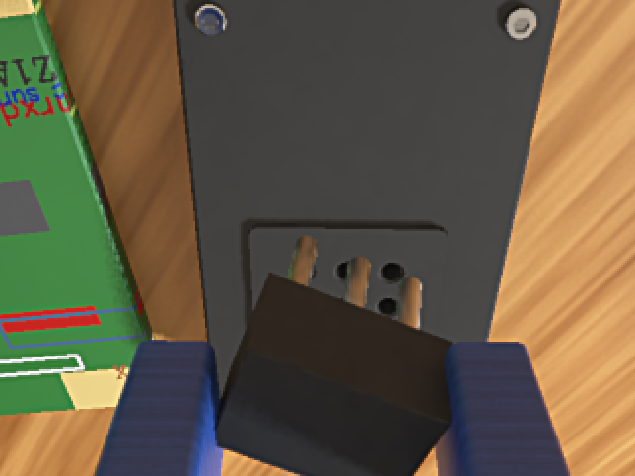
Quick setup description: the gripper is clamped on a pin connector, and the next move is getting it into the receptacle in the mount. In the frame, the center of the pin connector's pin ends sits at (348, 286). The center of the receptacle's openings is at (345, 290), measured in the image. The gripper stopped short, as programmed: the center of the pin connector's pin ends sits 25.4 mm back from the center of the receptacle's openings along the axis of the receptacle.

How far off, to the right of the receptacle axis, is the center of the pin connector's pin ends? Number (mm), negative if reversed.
0.5
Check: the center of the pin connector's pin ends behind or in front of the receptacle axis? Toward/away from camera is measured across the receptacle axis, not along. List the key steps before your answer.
Tip at (348, 286), receptacle at (345, 290)
Gap along the axis ≈ 25.4 mm
Pushed straight in, it lands at (345, 192)
Its miss has a component of 97.9 px toward the viewer
Scale that way ≈ 4.77 px/mm
Offset = 97.9 / 4.77 = 20.5 mm
Final answer: In front
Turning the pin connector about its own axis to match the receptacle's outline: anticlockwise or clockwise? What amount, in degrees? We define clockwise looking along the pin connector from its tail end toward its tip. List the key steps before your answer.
Across its tip, its midline runs from (290, 264) to (405, 308)
Matched to the receptacle, that would run from (286, 281) to (411, 292)
So it's rolled about 20° clockwise
Final answer: Anticlockwise, 20°
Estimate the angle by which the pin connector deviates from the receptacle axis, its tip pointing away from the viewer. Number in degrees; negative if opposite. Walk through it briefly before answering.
If it were straight, the pin connector would be seen about 38° from end-on
It's seen about 35° from end-on
Its tail end leans 38 - 35 = 3° toward the viewer, so its tip points away from the viewer
Final answer: 3
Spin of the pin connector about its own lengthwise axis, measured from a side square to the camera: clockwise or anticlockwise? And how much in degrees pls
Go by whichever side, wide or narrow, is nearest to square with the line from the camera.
Clockwise, 15°
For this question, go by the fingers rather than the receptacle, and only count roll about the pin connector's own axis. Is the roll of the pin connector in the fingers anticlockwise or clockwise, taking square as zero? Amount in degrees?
Clockwise, 21°
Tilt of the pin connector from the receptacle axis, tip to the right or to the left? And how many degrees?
Right, 6°
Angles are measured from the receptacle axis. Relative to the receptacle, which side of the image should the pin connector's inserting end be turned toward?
Left
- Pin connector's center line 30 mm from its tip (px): (325, 431)
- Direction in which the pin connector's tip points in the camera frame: [0.14, -0.68, 0.72]
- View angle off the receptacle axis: 38°
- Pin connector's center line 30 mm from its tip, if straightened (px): (353, 440)
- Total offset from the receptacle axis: 20.5 mm
